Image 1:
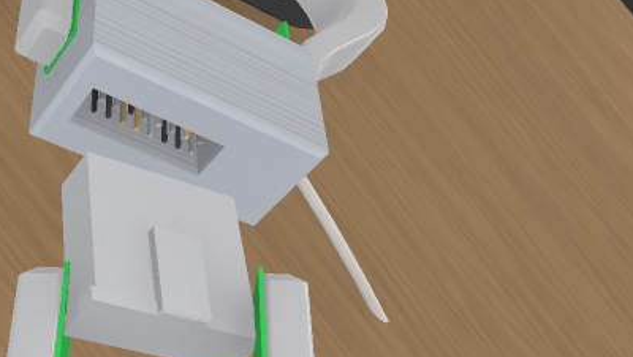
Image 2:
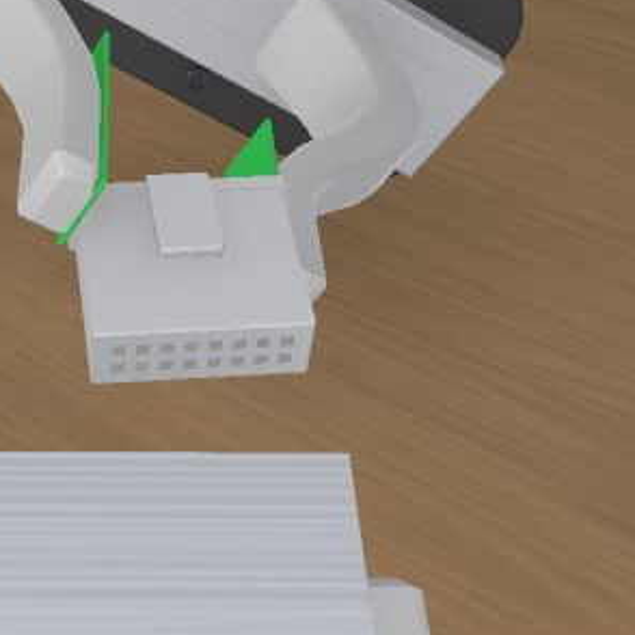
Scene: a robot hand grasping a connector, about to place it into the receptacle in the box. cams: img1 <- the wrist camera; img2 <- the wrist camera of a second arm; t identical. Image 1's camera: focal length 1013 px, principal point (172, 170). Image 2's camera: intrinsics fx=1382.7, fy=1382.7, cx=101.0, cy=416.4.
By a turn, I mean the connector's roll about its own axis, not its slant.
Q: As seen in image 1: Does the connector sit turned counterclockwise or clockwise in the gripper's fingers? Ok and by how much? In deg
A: Clockwise, 30°

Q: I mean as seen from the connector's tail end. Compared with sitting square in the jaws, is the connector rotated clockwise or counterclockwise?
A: Clockwise

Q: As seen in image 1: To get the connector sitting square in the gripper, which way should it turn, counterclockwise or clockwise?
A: Counterclockwise

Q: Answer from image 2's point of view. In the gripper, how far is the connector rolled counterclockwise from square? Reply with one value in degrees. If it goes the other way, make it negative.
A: +30
